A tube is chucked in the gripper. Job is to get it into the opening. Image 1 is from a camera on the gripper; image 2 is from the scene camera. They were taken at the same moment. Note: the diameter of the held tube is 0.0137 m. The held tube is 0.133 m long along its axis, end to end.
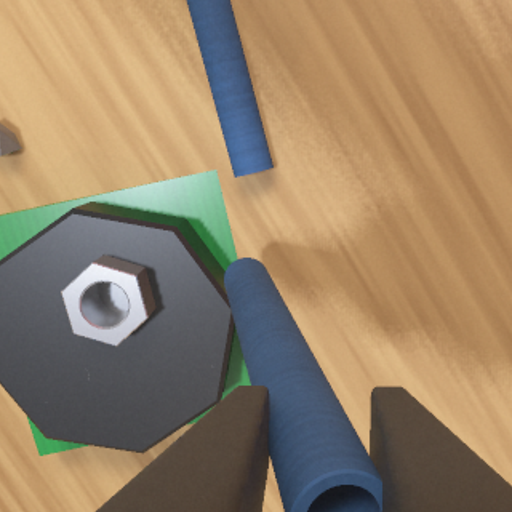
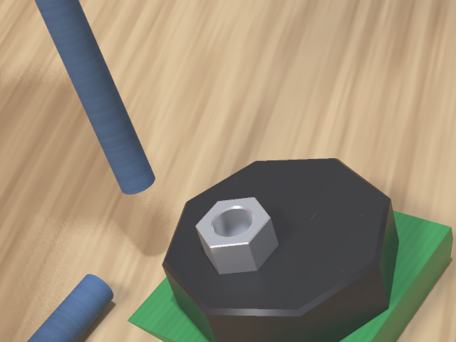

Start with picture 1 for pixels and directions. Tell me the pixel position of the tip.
[246, 279]
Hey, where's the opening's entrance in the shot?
[104, 305]
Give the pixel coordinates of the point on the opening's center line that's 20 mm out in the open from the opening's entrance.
[86, 322]
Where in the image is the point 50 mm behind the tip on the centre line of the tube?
[265, 327]
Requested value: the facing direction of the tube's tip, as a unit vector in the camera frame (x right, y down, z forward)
[-0.19, -0.24, 0.95]
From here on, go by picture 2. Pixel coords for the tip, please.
[138, 183]
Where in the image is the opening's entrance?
[232, 221]
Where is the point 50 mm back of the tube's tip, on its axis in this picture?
[87, 69]
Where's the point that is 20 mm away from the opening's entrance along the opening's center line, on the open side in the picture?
[218, 178]
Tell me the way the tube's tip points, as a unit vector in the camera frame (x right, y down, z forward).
[0.31, 0.81, 0.50]
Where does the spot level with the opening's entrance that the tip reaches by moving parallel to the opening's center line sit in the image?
[140, 189]
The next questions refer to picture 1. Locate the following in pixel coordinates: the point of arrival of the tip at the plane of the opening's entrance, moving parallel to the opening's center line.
[247, 277]
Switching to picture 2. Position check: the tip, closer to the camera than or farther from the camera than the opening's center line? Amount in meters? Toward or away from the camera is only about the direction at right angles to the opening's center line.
farther, 0.0354 m
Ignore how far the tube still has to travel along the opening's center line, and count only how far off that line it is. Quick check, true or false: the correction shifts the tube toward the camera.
True
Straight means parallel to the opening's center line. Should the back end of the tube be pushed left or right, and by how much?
Right, 2°
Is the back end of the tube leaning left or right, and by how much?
Left, 2°
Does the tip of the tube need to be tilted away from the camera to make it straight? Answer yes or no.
yes
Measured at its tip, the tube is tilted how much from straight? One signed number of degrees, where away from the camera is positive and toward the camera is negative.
-8°
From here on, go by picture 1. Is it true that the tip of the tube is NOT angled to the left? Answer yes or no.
no
